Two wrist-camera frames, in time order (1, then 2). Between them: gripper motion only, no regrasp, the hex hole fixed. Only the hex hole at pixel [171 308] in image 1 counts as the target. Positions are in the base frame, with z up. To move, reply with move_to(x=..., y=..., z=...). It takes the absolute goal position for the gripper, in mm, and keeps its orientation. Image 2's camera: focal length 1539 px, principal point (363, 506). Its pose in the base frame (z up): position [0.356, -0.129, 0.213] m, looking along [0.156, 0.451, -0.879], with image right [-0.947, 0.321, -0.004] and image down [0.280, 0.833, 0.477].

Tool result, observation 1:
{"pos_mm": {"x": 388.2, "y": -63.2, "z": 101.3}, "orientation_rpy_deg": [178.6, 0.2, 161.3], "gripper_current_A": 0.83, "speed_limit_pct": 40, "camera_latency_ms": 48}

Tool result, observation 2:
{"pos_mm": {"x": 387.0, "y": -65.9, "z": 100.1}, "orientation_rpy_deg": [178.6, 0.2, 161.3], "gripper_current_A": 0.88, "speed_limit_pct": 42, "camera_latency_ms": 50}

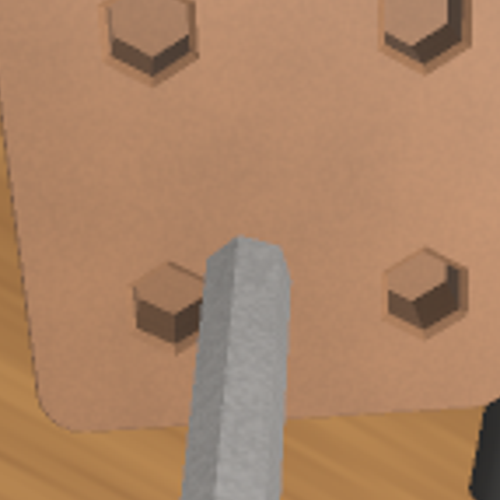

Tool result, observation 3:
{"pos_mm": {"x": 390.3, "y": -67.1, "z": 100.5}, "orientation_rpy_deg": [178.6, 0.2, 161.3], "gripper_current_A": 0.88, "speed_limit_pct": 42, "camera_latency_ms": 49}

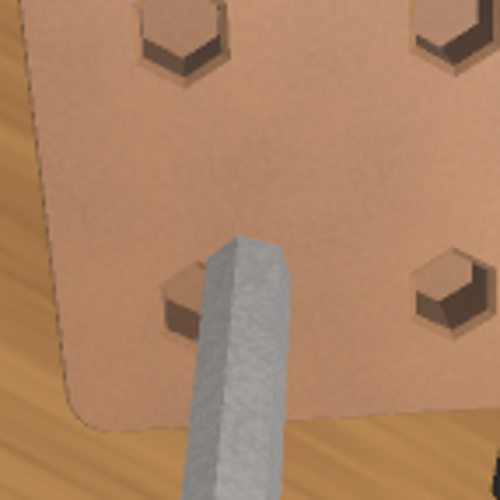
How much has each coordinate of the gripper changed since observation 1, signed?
{"x": 2.1, "y": -3.9, "z": -0.8}

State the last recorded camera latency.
49 ms
